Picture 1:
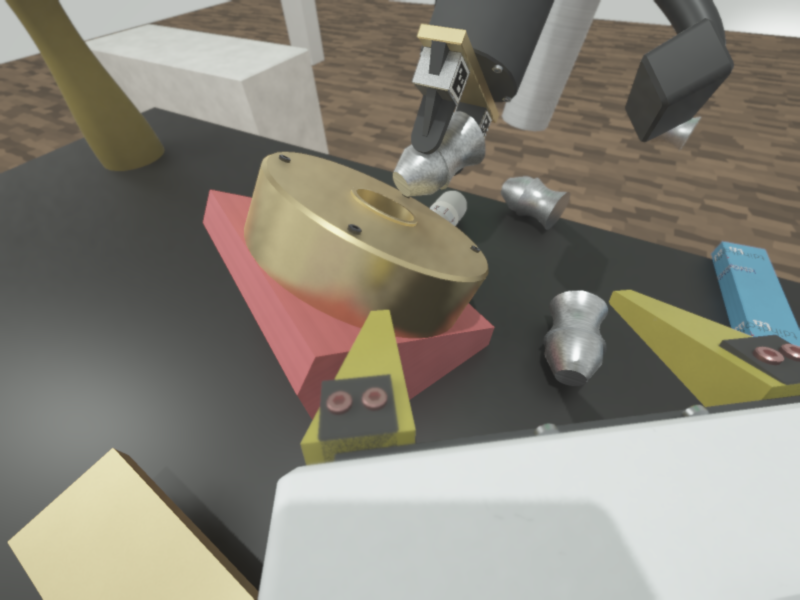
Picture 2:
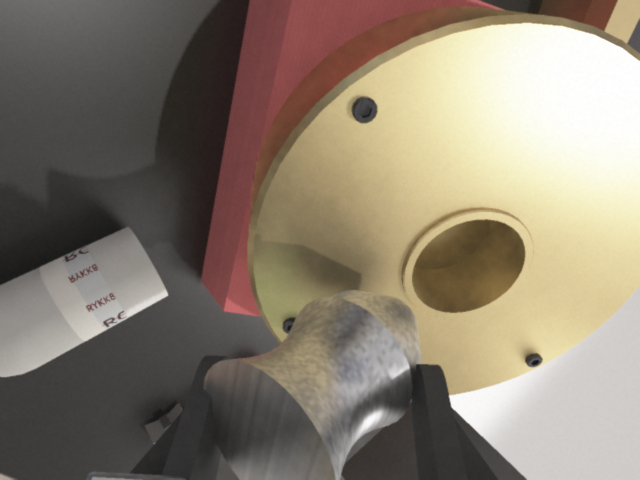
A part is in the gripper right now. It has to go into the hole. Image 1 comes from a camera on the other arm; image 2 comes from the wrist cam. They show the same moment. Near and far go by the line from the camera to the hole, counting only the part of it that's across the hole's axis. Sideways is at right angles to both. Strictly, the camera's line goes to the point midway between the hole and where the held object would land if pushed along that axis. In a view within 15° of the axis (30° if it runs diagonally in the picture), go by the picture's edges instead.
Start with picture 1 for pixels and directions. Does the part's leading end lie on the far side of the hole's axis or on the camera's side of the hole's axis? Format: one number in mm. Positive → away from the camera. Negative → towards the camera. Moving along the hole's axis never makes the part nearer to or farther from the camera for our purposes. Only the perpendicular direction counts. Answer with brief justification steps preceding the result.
Picture 1: leading end at (401, 184), hole at (385, 204)
Picture 2: leading end at (391, 321), hole at (468, 269)
Let g be the gap along the axis, d the offset away from picture 1's camera, and s the offset to the right in picture 1
s ≈ 3.0 mm
In picture 1 it looks 14.2 mm out along the axis: 0.97 g + 0.23 d = 14.2
In picture 2 it looks -25.1 mm across the axis (right is positive): -0.99 d + 0.13 s = -25.1
Solving: g = 8.5 mm, d = 25.7 mm
=> 25.7

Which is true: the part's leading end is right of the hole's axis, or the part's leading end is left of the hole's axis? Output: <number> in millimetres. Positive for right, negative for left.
3.0

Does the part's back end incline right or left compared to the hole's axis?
Right

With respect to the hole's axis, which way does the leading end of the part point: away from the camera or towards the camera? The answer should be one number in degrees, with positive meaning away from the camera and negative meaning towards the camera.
-35
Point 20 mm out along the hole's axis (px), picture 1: (402, 168)
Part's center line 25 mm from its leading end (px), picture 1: (433, 161)
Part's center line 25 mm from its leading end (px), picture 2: (340, 368)
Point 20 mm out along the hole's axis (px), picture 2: (501, 317)
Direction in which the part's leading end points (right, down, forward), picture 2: [0.60, -0.29, 0.75]
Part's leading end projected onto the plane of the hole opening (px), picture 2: (384, 301)
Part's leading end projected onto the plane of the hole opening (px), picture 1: (395, 197)

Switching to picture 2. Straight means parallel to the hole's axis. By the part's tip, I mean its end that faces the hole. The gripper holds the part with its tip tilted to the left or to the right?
The tip is tilted to the right.

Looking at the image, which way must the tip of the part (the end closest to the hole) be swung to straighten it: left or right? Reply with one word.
left

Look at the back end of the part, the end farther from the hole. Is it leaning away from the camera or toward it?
Toward it
